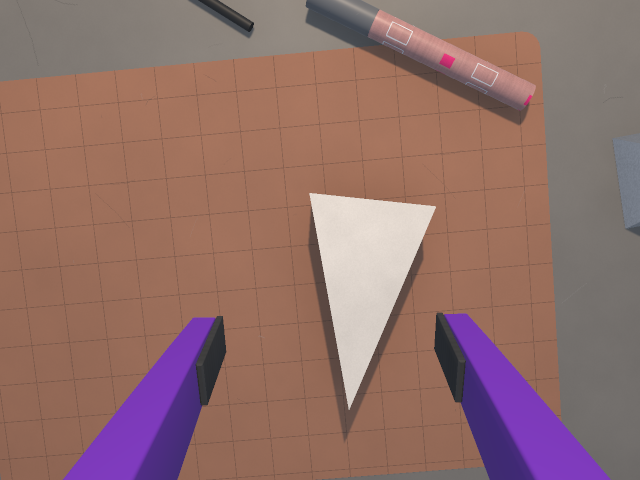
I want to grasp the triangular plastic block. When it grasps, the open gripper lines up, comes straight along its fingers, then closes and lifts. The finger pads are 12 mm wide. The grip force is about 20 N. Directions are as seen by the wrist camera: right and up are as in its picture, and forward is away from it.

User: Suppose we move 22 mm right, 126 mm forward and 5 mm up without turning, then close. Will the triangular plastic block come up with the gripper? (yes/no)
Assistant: yes

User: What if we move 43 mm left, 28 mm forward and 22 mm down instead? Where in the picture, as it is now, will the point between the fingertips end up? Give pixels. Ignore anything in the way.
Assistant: (205, 380)

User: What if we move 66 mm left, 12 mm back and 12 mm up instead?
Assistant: (81, 294)

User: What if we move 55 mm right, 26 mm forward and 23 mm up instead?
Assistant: (487, 252)

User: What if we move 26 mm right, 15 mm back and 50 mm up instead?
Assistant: (431, 150)

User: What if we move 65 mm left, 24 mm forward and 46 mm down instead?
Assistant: (135, 454)

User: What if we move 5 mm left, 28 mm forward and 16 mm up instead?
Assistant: (314, 271)
